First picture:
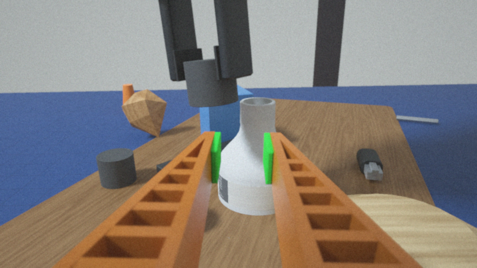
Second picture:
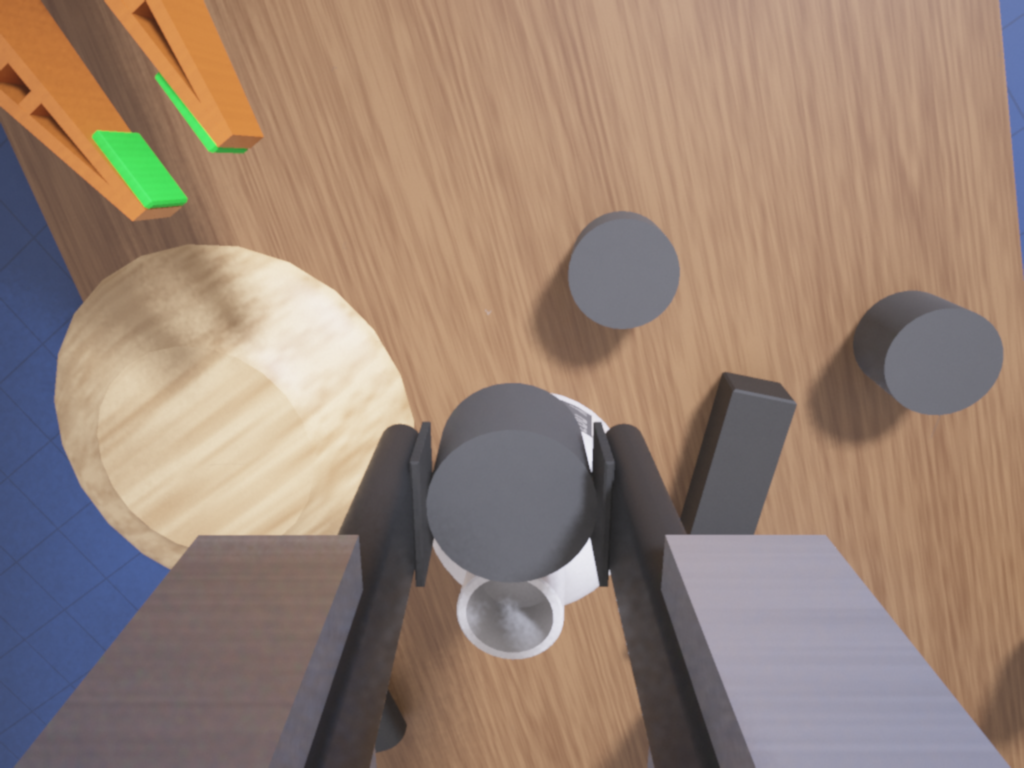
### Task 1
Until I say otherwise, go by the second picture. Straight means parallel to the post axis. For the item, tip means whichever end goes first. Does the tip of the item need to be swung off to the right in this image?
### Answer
Yes.

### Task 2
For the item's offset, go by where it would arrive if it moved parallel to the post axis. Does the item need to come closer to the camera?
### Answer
No.

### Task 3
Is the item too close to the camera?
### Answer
Yes.

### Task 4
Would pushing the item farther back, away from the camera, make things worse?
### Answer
No
